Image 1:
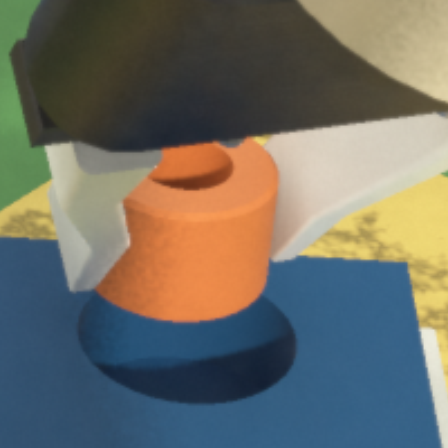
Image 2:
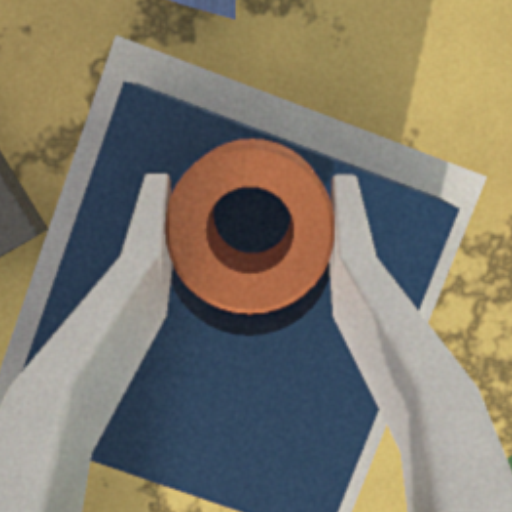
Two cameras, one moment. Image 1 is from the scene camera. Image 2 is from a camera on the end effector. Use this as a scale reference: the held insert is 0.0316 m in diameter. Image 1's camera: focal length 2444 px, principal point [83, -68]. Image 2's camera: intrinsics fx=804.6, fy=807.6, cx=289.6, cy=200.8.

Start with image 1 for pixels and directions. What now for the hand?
Shift the held insert 3.5 mm to the right and 9.0 mm nearer to the camera. Then push it straight in.
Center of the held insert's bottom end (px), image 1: [173, 265]
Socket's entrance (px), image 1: [187, 334]
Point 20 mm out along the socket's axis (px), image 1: [198, 235]
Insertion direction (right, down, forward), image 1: [-0.07, 0.89, 0.45]
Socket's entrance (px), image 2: [249, 253]
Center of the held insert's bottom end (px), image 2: [252, 215]
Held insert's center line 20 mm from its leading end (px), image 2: [250, 230]
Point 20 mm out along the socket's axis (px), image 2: [247, 272]
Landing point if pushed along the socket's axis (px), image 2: [252, 210]
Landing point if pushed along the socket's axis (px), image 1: [170, 301]
